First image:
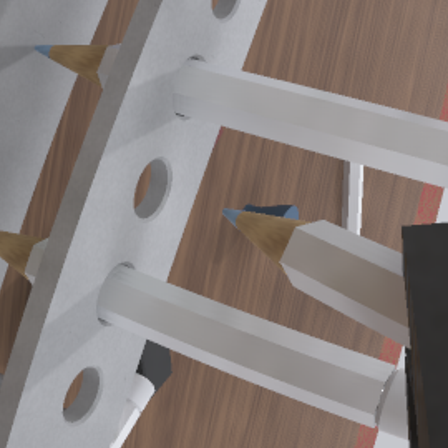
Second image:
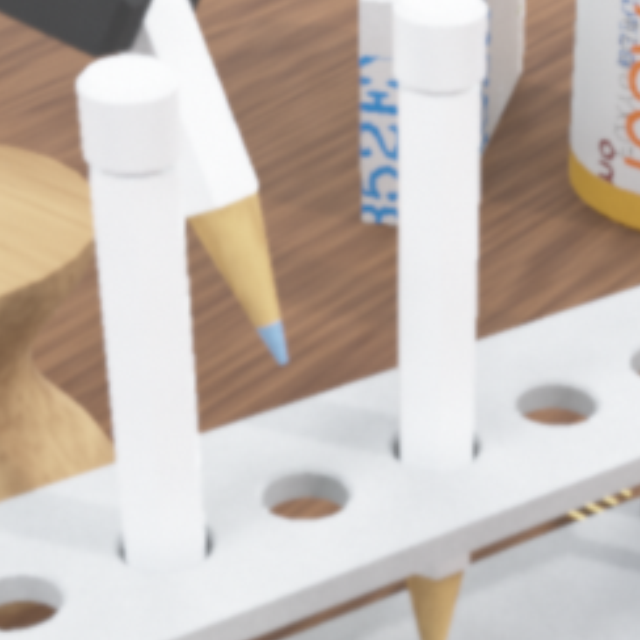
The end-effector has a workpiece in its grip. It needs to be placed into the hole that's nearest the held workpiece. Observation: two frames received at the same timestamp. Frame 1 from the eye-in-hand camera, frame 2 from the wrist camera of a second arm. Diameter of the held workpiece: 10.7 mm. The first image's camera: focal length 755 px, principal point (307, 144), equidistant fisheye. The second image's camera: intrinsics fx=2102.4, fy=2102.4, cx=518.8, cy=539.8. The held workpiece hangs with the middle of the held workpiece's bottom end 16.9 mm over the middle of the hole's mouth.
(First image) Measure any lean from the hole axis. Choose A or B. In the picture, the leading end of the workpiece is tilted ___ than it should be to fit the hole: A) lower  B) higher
B
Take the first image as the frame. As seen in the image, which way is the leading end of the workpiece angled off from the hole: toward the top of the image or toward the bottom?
top
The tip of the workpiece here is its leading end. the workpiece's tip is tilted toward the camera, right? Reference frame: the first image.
no
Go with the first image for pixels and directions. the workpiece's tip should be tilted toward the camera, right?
yes
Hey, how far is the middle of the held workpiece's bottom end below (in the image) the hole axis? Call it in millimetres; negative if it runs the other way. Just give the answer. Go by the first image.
-0.4
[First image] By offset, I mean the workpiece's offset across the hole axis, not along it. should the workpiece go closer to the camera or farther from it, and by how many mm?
farther from the camera, 4.6 mm
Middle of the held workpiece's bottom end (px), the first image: (224, 211)
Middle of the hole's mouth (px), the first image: (153, 189)
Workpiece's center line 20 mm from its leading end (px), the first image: (302, 250)
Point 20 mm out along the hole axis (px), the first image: (250, 222)
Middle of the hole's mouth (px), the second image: (305, 493)
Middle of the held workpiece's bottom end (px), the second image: (283, 363)
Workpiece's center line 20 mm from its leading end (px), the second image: (224, 211)
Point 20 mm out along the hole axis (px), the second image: (301, 357)
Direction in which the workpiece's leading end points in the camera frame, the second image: [0.33, 0.90, 0.30]
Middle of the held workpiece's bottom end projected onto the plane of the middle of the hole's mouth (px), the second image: (287, 475)
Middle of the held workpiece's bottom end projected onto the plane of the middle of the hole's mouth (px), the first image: (142, 183)
